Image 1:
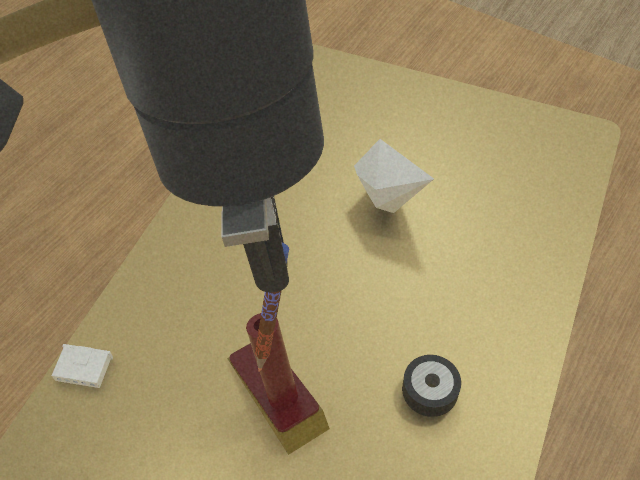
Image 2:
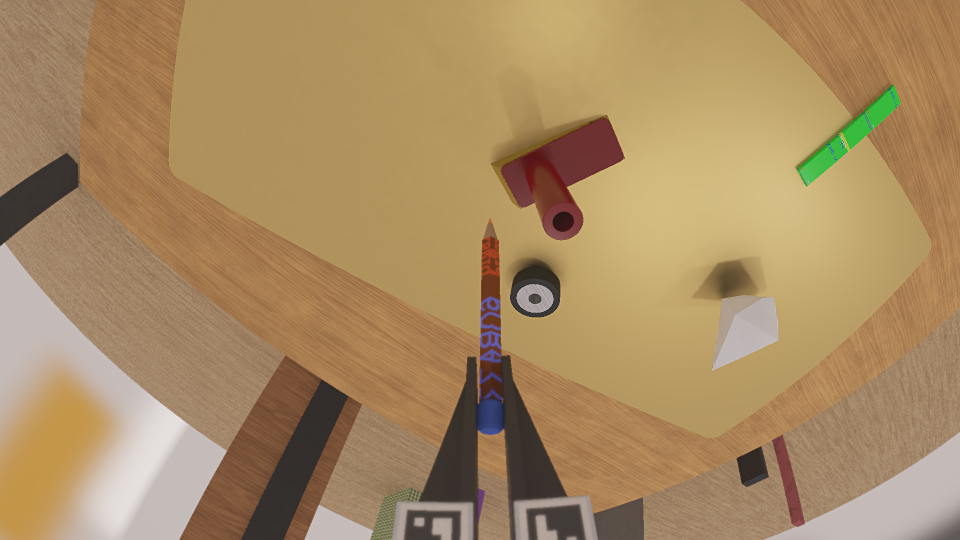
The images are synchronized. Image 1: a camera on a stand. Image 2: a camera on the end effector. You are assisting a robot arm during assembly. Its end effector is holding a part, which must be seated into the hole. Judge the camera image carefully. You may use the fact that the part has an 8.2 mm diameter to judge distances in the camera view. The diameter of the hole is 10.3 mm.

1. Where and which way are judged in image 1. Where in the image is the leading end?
[259, 371]
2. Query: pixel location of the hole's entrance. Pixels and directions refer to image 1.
[262, 324]
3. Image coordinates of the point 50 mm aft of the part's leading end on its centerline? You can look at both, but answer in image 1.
[269, 313]
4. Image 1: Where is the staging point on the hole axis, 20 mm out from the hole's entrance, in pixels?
[255, 302]
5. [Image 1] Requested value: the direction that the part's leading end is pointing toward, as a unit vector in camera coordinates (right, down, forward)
[-0.16, 0.71, 0.69]
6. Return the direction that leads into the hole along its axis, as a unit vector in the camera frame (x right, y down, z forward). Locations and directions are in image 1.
[0.13, 0.71, 0.69]
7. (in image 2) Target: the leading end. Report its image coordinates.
[490, 218]
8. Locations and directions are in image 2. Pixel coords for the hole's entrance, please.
[563, 221]
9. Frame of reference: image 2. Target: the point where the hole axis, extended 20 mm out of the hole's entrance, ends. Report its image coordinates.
[572, 241]
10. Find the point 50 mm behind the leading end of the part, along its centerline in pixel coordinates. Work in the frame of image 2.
[490, 306]
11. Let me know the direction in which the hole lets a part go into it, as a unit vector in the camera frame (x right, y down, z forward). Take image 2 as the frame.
[-0.01, -0.51, 0.86]
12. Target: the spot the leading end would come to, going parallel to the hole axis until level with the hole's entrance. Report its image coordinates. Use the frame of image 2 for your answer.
[490, 218]
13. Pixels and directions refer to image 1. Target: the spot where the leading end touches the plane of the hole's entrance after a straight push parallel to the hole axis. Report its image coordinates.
[259, 371]
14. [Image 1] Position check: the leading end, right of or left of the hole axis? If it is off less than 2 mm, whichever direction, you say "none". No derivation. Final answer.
Left
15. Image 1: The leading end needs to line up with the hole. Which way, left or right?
Right
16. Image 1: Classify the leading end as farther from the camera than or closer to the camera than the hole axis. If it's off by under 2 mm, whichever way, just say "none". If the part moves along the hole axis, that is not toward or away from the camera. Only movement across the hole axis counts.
Closer
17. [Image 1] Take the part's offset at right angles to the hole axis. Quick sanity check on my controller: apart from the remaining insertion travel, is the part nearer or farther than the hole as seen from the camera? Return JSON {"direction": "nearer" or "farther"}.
{"direction": "nearer"}
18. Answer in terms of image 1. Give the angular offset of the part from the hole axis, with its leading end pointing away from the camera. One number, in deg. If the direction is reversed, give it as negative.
5.1
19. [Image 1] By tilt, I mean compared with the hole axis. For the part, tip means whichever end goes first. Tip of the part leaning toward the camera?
No
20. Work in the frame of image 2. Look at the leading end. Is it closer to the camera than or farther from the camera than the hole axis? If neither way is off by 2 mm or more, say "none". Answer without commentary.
Closer
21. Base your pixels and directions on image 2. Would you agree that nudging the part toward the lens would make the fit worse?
Yes
